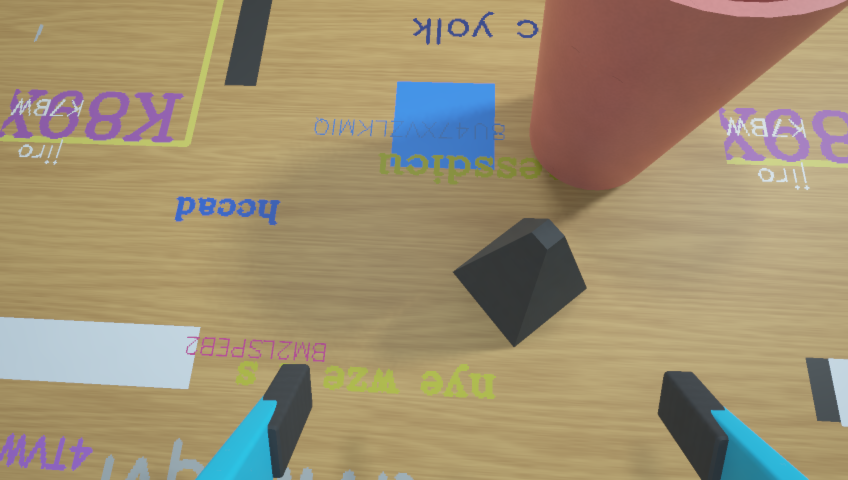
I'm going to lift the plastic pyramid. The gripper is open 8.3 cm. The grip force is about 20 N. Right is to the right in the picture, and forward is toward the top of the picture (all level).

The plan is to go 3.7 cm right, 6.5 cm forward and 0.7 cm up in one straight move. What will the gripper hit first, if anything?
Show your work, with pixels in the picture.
Path of the gripper's tip: [483, 389] to [614, 134]
Height above the table: 5.3 cm to 6.0 cm
Nothing is in the way.
Answer: Nothing
